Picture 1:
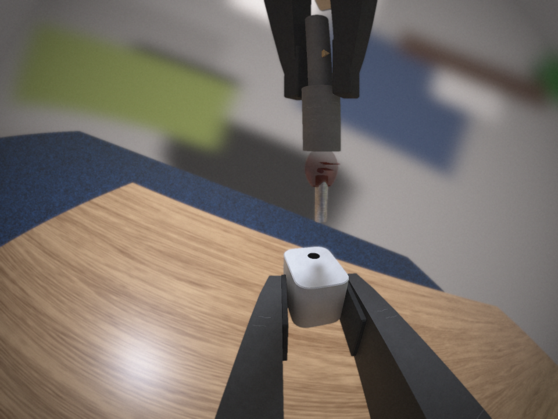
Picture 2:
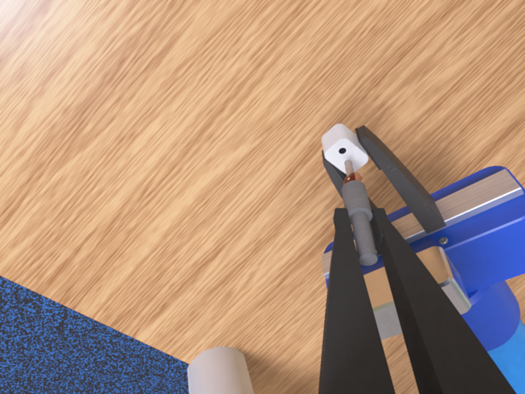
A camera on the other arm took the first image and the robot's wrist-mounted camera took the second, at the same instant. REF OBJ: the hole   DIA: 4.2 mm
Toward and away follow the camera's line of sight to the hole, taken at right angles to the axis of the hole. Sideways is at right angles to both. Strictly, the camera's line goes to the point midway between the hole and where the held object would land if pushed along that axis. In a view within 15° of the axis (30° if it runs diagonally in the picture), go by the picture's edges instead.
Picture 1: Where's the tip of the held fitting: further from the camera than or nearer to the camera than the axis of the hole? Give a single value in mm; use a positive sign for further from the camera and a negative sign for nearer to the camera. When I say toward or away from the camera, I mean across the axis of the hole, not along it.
+0.7
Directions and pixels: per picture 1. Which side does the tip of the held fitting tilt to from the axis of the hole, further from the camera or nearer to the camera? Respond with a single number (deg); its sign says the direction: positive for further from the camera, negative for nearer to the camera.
-1
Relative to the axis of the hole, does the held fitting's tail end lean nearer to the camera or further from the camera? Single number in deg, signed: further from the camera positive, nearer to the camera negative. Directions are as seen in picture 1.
+1
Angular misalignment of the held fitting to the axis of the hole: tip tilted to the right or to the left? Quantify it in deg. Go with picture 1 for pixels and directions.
3 degrees right
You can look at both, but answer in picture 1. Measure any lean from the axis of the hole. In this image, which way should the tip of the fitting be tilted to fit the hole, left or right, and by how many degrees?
Left, 3 degrees
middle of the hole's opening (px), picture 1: (313, 255)
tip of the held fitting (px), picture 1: (320, 220)
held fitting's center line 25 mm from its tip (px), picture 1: (321, 138)
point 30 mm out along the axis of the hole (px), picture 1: (320, 164)
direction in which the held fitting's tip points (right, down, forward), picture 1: [0.03, 0.95, 0.30]
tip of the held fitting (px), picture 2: (348, 162)
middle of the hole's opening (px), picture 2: (342, 150)
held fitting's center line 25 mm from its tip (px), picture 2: (354, 194)
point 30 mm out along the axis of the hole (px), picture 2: (352, 186)
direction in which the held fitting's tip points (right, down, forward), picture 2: [0.05, -0.66, 0.75]
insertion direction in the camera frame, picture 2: [0.01, -0.66, 0.75]
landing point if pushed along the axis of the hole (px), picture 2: (344, 148)
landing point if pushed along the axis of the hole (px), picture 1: (317, 255)
